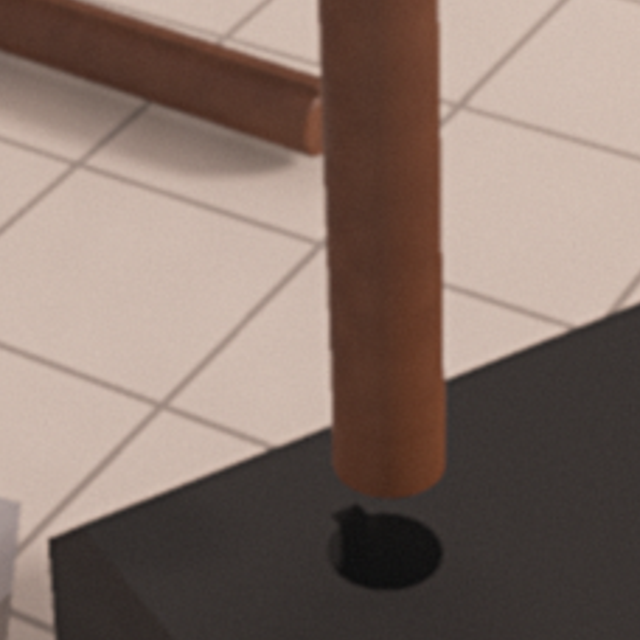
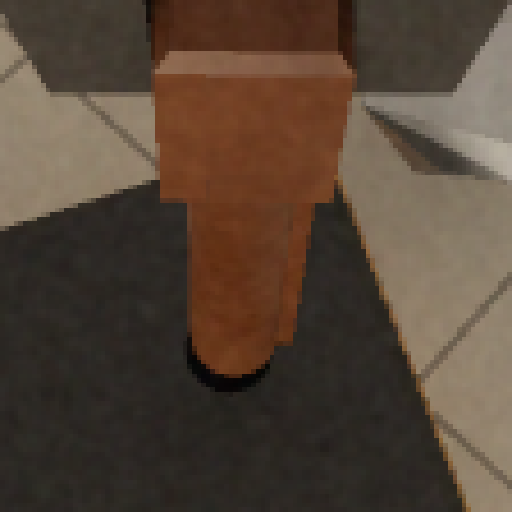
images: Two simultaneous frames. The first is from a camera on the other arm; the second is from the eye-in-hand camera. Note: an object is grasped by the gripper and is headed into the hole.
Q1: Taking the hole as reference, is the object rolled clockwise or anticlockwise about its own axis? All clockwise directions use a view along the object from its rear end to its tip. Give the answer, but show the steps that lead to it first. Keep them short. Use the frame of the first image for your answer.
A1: Across its tip, its midline runs from (335, 474) to (443, 457)
Matched to the hole, that would run from (342, 484) to (435, 446)
So it's rolled about 19° clockwise
So: clockwise

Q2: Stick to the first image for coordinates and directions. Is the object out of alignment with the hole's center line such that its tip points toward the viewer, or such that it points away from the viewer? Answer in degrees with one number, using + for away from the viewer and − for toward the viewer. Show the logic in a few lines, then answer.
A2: Tip at (389, 465)
30 mm back along its center line: (381, 123)
If it were straight, that would be at (386, 127)
The difference has a component of 4.4 px away from the viewer
At about 7.76 px/mm, that's 4.4 / 7.76 = 0.6 mm
Its rear end leans asin(0.6 / 30) = 1° that way, so its tip points toward the viewer
So: -1

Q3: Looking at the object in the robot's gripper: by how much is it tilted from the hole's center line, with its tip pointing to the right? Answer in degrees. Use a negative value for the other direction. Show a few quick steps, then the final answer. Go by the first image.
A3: Tip at (389, 465)
30 mm back along its center line: (381, 123)
If it were straight, that would be at (386, 127)
The difference has a component of 5.3 px to the left
At about 14.37 px/mm, that's 5.3 / 14.37 = 0.4 mm
Its rear end leans asin(0.4 / 30) = 1° that way, so its tip points to the right
So: 1

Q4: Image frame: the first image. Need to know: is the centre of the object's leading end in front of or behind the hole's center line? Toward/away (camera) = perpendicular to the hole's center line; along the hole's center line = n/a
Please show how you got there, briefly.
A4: The first image: tip at (389, 465), hole at (384, 551)
The second image: tip at (234, 333), hole at (229, 349)
Let g be the gap along the axis, d the offset away from the first image's camera, and s the offset to the right in the first image
s ≈ 0.4 mm
In the first image it looks 6.2 mm out along the axis: 0.75 g + 0.66 d = 6.2
In the second image it looks 0.5 mm across the axis (right is positive): 0.96 d - 0.28 s = 0.5
Solving: g = 7.7 mm, d = 0.6 mm
So: behind
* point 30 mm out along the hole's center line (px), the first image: (381, 224)
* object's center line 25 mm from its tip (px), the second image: (239, 247)
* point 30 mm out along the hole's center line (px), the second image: (226, 254)
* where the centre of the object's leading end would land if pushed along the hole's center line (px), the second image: (234, 354)
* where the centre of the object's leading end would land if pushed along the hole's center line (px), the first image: (389, 545)

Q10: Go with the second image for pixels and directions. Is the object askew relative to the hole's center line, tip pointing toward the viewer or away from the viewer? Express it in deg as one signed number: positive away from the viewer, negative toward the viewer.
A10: 0
